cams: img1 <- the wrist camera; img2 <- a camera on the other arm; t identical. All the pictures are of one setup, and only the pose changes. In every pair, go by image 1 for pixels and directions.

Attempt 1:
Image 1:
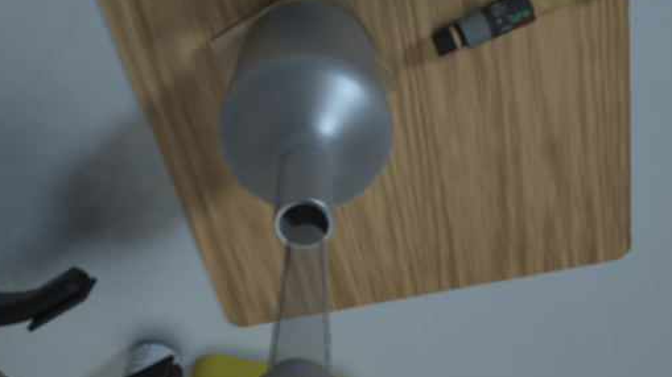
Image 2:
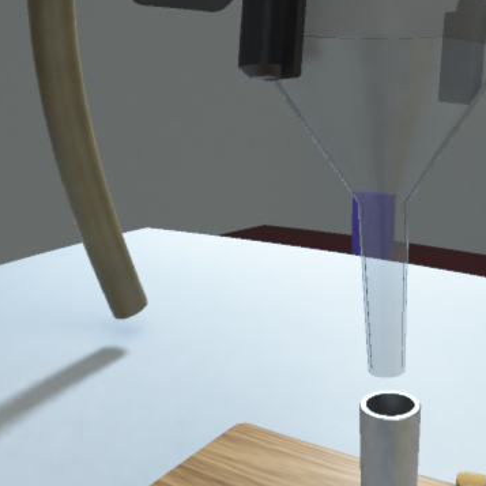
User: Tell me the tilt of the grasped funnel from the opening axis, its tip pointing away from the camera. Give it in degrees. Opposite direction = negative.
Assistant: 2
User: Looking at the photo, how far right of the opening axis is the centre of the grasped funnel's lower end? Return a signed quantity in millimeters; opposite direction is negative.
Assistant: 0.6
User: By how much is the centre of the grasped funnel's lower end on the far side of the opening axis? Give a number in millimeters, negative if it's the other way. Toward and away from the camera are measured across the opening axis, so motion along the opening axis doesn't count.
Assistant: -1.9
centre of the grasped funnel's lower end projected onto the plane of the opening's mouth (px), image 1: (306, 219)
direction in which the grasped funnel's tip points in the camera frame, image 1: [0.04, -0.39, 0.92]

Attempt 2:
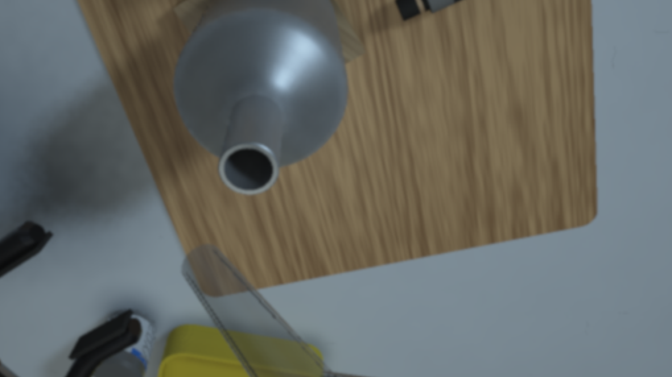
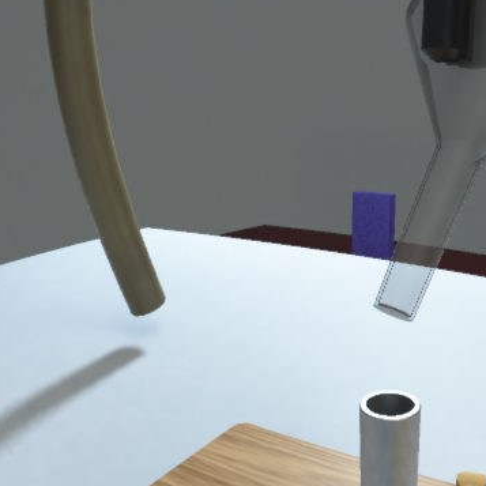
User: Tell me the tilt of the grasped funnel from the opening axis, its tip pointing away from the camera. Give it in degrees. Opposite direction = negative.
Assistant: 9
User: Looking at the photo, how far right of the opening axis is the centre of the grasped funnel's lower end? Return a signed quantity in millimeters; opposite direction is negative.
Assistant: -6.8
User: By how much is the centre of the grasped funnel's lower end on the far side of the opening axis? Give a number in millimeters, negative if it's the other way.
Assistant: 8.9
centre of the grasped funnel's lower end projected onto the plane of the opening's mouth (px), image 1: (218, 192)
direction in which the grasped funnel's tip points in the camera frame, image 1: [-0.56, -0.36, 0.75]

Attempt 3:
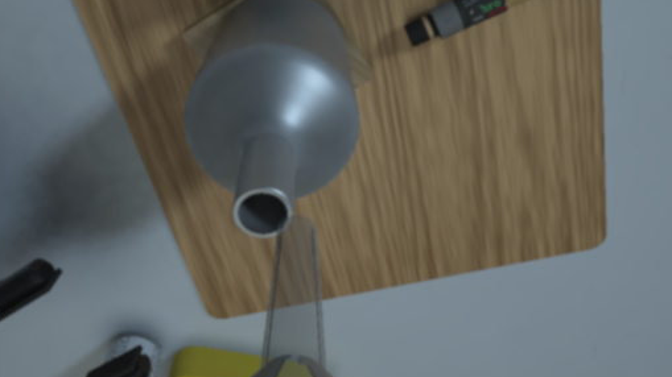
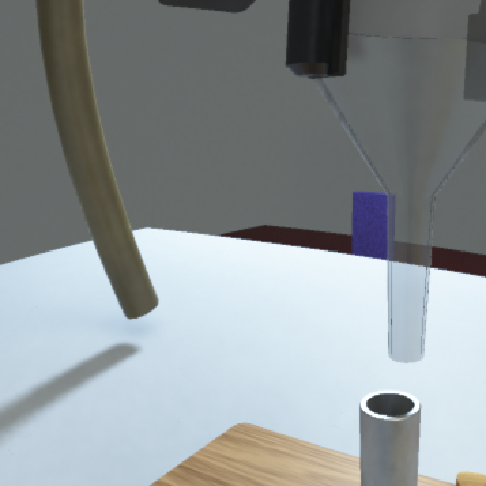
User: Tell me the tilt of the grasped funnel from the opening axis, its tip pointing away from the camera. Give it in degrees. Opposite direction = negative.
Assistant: 0
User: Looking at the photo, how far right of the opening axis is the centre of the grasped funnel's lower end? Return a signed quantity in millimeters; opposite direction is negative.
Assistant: 9.0
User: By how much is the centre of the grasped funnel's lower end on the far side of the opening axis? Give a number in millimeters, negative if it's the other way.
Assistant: -2.8
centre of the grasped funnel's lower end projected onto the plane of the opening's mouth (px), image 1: (297, 207)
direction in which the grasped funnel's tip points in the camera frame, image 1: [0.01, -0.43, 0.90]

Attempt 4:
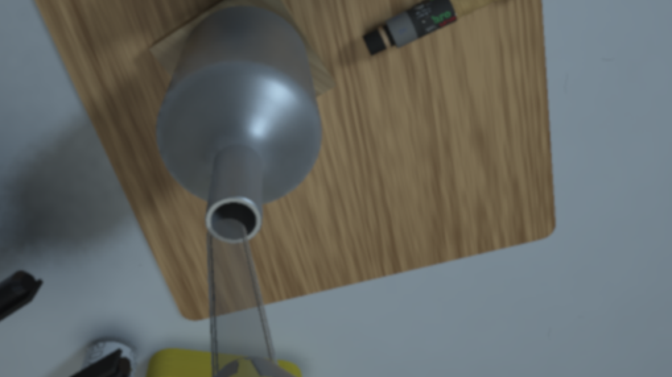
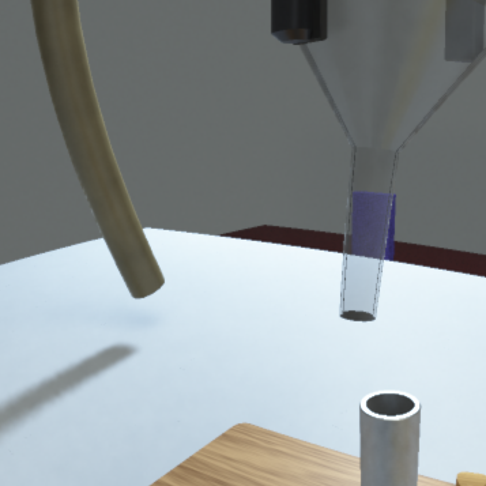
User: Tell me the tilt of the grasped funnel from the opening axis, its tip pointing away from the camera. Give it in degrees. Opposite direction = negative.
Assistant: 1
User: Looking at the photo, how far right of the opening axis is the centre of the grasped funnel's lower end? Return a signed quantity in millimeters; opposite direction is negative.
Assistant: -1.6
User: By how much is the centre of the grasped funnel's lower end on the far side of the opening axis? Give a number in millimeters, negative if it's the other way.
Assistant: -11.4
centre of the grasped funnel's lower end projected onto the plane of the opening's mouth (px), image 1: (230, 187)
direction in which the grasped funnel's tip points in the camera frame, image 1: [-0.20, -0.42, 0.89]
